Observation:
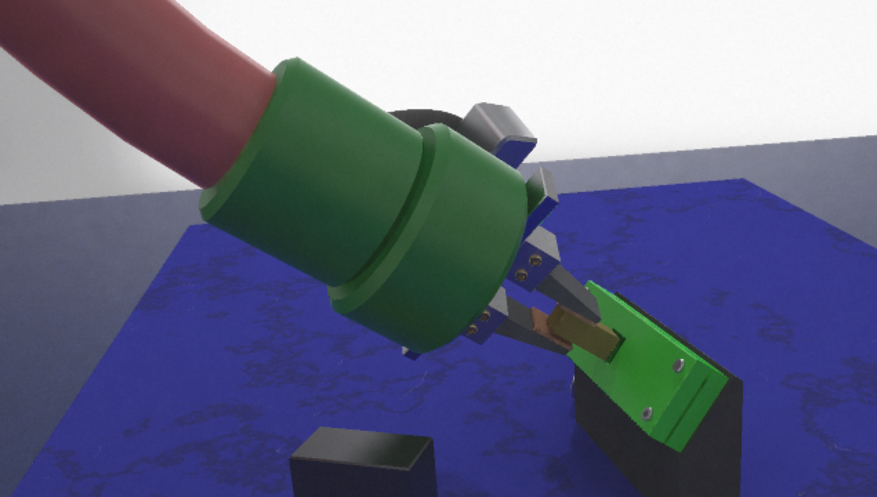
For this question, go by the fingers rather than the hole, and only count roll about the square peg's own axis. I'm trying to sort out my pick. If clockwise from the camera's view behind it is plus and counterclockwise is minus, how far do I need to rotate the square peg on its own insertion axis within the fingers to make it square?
19°

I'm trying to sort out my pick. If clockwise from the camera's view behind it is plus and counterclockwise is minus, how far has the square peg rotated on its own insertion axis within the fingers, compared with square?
-19°

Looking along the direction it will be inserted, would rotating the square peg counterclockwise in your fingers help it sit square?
No
